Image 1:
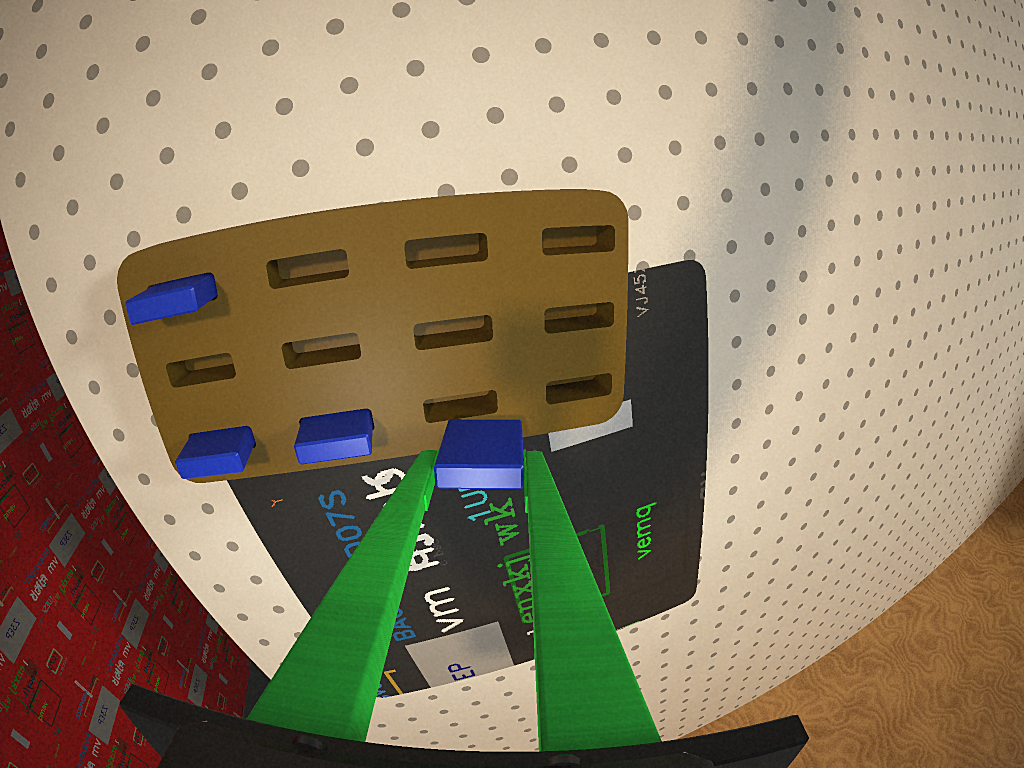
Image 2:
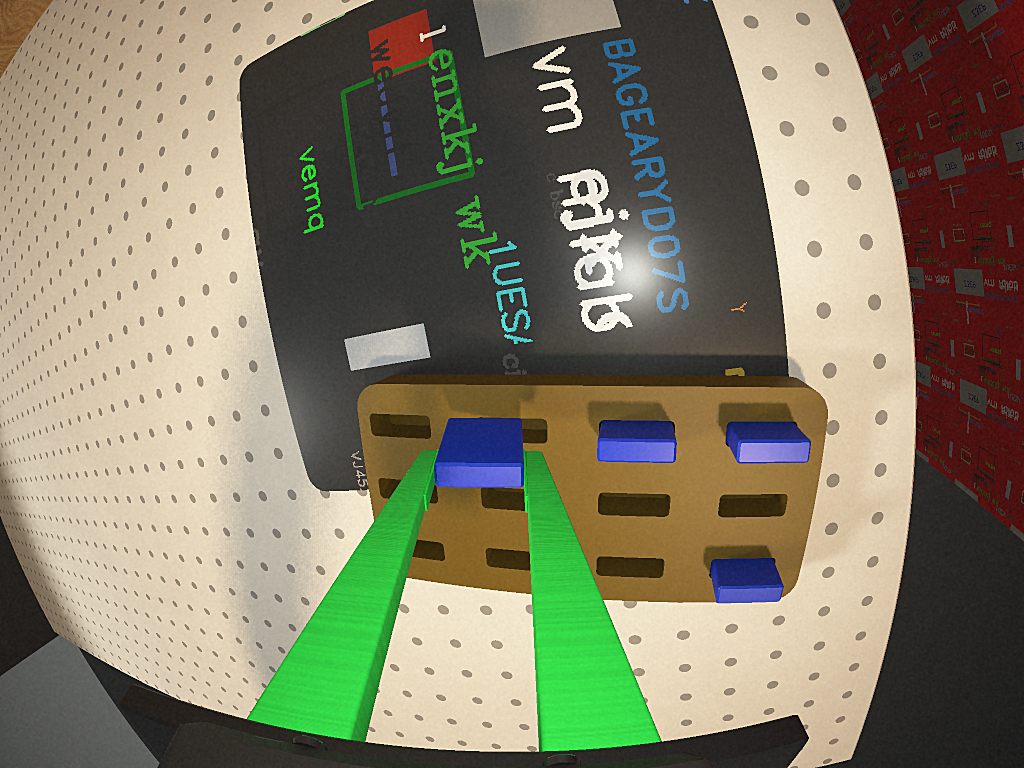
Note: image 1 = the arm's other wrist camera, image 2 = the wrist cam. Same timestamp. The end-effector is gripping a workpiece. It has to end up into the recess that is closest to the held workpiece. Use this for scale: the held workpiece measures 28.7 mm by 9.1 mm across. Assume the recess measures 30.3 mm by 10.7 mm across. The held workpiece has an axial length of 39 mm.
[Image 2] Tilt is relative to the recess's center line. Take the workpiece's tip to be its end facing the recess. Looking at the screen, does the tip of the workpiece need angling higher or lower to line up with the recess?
Lower
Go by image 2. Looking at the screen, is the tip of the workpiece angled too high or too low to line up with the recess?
Too high
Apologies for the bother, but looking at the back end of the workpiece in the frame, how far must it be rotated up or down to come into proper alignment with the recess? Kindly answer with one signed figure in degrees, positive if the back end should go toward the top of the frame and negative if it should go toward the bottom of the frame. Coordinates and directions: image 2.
+5°
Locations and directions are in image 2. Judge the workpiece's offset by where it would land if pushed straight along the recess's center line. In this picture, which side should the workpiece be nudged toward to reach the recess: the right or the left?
It should be nudged toward the right.
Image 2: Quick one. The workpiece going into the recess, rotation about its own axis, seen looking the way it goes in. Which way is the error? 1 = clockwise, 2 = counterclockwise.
1
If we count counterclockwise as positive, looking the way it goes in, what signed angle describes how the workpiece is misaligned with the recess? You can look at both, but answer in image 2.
-3°
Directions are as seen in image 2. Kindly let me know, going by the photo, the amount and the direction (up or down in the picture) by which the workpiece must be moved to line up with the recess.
Down, 4.6 mm
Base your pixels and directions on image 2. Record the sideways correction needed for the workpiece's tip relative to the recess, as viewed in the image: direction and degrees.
Right, 14°
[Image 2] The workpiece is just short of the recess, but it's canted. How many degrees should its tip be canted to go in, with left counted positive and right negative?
-14°
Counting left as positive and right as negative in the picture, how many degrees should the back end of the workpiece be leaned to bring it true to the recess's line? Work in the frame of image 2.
14°
